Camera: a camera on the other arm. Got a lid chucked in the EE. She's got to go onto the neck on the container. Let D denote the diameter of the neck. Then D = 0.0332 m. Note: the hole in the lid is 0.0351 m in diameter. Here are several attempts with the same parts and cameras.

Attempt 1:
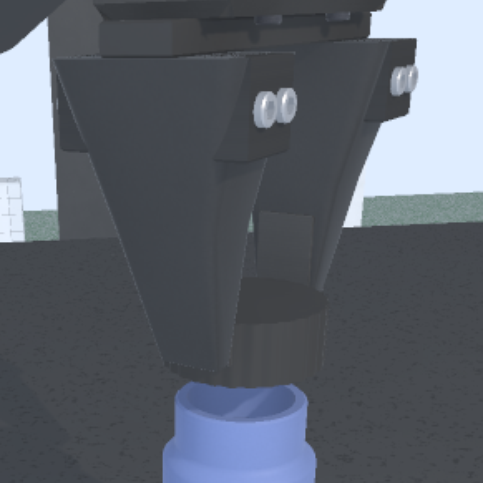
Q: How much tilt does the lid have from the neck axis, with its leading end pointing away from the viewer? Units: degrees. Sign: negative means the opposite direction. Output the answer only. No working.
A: 0.0

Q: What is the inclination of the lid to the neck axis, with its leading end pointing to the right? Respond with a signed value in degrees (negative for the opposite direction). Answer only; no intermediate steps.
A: 0.0

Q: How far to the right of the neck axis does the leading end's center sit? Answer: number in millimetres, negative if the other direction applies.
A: 0.0

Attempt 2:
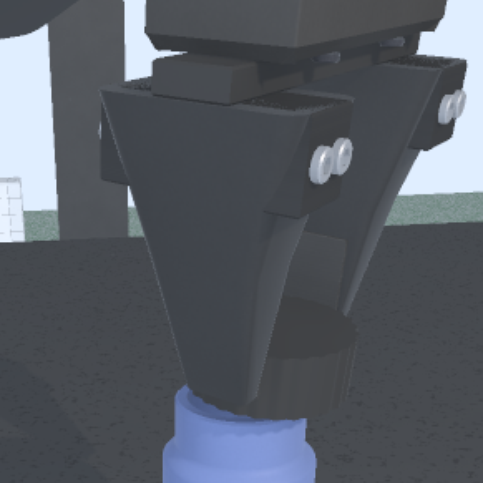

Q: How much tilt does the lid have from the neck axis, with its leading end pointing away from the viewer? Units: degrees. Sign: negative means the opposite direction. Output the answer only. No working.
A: 4.2

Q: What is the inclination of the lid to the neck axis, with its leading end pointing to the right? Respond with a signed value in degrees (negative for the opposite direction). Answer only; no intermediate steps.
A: -3.6

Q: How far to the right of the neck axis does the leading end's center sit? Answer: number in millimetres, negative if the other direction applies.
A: 5.9
